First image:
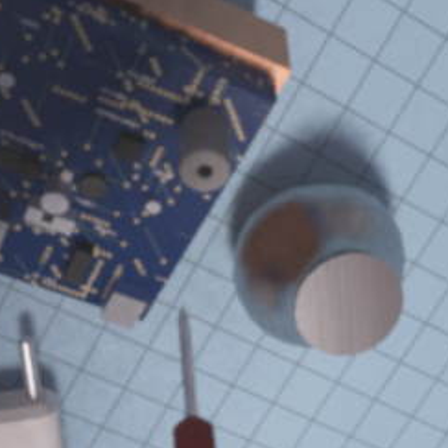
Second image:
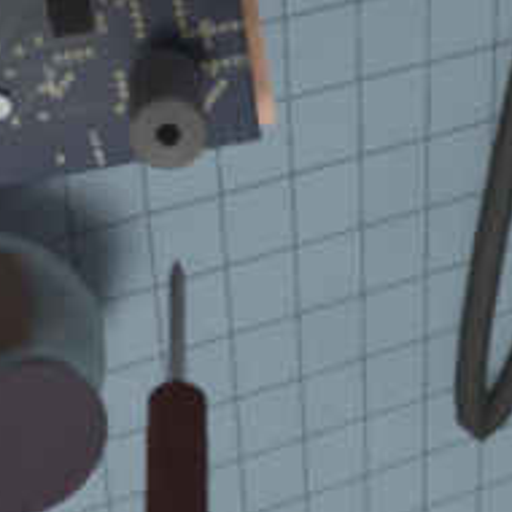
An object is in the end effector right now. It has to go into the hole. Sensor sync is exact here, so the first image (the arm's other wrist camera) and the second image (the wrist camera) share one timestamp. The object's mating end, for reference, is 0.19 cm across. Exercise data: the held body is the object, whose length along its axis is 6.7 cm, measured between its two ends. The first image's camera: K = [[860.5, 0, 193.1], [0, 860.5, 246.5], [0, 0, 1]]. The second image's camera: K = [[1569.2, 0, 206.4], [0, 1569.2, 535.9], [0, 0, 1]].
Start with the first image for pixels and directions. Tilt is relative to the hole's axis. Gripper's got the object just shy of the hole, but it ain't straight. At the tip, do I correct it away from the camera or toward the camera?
Away

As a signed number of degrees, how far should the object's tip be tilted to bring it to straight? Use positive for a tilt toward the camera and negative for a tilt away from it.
-6°

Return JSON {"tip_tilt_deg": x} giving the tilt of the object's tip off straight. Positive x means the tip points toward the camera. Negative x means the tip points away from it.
{"tip_tilt_deg": 6}

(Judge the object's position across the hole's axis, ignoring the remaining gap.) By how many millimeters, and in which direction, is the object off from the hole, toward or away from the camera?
2 mm toward the camera

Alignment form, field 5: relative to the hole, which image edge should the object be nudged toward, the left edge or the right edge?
Right edge

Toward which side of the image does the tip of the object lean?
Left
